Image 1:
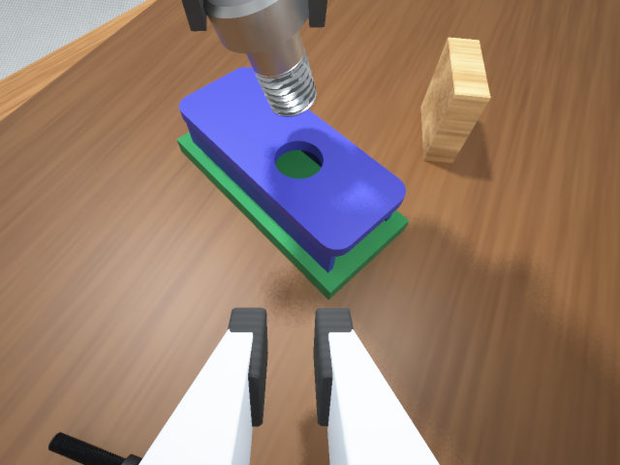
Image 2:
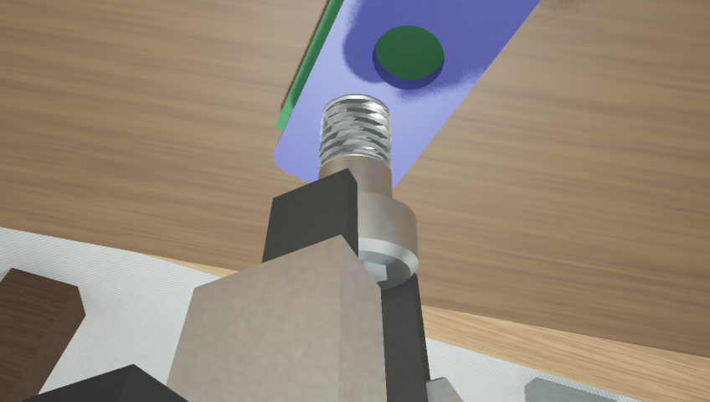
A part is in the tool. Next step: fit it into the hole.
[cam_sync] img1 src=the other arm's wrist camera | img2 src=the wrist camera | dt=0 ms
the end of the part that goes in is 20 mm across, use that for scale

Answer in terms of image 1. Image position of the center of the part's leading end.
(293, 99)

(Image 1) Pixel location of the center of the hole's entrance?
(298, 159)

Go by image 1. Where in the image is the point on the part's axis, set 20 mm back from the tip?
(277, 57)

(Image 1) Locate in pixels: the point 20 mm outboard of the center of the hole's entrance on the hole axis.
(299, 124)

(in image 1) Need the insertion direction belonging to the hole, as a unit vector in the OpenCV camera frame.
[-0.02, 0.50, 0.87]

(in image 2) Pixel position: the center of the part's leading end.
(356, 115)

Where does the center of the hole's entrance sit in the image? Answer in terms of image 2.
(408, 59)

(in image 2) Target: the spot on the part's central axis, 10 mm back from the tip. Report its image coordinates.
(355, 143)

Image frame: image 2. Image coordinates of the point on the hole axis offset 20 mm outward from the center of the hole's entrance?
(400, 98)

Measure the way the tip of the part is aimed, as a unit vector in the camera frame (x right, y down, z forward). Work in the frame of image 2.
[0.02, -0.87, 0.49]

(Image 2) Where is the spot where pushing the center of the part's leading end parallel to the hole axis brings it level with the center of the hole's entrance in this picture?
(366, 77)

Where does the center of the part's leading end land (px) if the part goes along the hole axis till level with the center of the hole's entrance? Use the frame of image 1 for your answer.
(293, 134)

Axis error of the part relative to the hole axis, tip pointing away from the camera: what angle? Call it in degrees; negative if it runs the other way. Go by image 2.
-13

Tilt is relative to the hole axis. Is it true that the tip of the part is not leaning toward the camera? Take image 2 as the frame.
No

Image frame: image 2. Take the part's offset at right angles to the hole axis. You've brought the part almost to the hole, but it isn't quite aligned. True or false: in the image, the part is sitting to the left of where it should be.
True

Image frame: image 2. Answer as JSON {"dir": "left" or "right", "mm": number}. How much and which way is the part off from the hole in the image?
{"dir": "left", "mm": 11.0}

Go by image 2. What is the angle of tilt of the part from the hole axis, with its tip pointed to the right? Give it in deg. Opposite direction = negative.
-11

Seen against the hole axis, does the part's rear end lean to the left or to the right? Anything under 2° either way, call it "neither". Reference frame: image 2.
Right

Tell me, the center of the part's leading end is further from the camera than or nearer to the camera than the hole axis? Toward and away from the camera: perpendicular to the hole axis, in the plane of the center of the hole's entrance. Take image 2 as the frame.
Further
